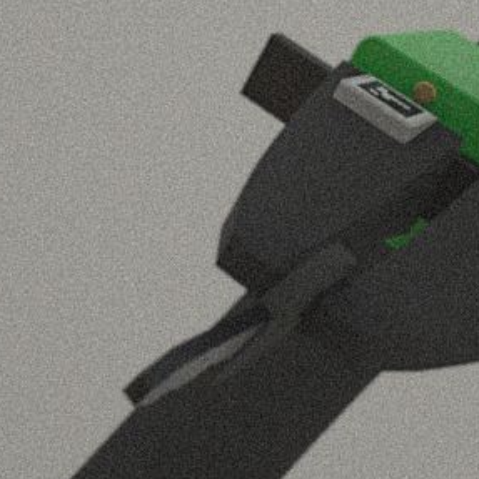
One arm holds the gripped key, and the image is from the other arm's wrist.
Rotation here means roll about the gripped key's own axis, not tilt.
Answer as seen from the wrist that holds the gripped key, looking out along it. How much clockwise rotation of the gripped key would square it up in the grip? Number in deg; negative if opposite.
15
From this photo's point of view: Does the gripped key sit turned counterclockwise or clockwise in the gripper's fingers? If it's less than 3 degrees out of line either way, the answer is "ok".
clockwise
